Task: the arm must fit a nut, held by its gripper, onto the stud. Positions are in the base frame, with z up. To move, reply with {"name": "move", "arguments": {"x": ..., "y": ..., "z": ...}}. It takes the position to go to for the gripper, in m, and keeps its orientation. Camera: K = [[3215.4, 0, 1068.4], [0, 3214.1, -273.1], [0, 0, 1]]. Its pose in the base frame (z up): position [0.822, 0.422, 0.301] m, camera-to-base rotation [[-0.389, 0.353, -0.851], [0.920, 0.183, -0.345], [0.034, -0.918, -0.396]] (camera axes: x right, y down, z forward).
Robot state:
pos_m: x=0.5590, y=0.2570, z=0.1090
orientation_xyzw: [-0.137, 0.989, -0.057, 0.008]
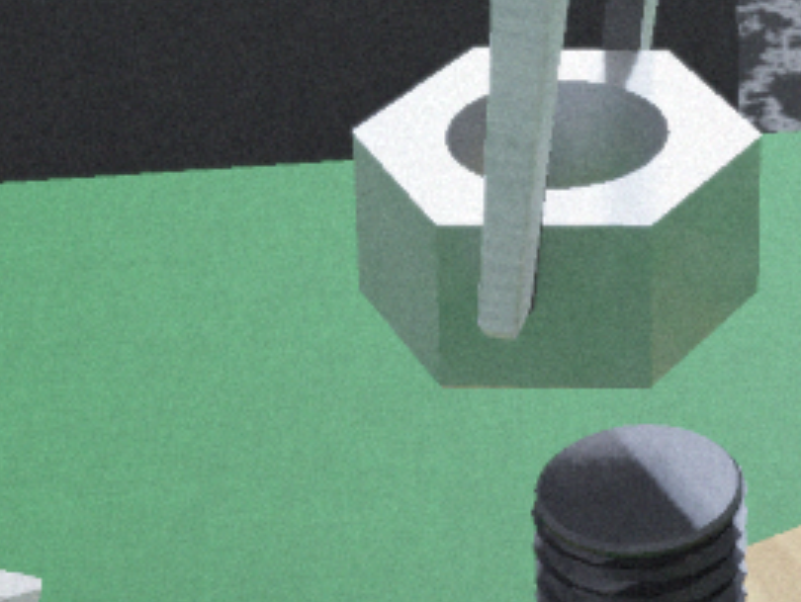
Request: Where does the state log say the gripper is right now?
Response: x=0.5590, y=0.2570, z=0.1090

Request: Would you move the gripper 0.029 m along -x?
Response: {"name": "move", "arguments": {"x": 0.5300, "y": 0.2570, "z": 0.1090}}

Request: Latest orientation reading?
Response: [-0.137, 0.989, -0.057, 0.008]

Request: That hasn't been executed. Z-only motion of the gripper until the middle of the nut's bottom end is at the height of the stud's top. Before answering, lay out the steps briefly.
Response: Now at x=0.5590, y=0.2570, z=0.1090
Move by x=0.0000, y=0.0000, z=-0.0170
x: 0.5590 + 0.0000 = 0.5590
y: 0.2570 + 0.0000 = 0.2570
z: 0.1090 - 0.0170 = 0.0920
=> {"name": "move", "arguments": {"x": 0.5590, "y": 0.2570, "z": 0.0920}}
